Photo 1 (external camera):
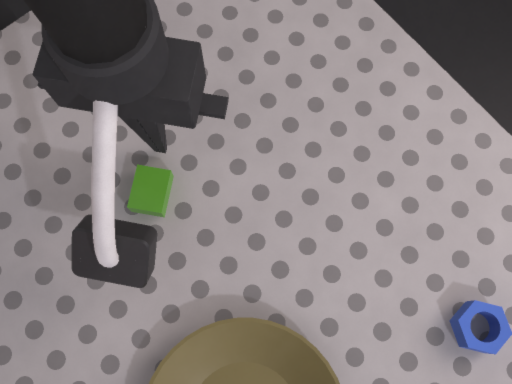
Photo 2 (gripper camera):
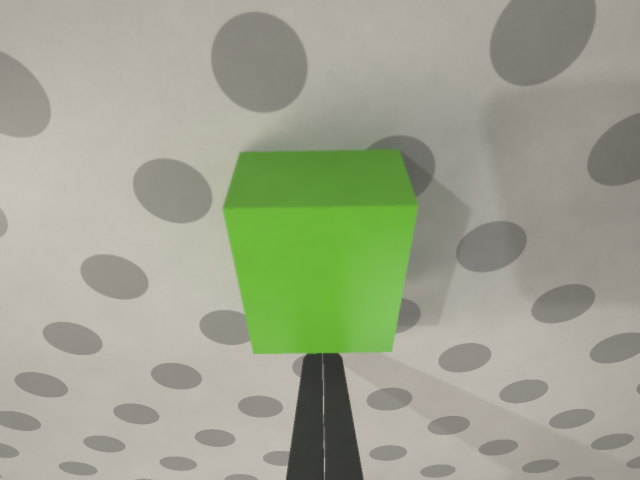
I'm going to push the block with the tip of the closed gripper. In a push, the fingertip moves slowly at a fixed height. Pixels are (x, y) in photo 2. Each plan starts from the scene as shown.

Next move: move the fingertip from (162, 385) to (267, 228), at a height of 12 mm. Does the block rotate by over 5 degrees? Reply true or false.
true

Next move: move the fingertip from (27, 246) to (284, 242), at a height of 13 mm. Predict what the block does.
It slides, and turns clockwise by about 15° (seen from above).

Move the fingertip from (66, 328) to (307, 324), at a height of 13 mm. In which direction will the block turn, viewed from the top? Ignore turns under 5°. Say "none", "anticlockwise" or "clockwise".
anticlockwise

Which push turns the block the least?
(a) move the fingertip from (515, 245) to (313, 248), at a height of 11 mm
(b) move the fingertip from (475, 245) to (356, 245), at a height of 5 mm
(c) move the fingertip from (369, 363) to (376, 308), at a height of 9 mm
(b)
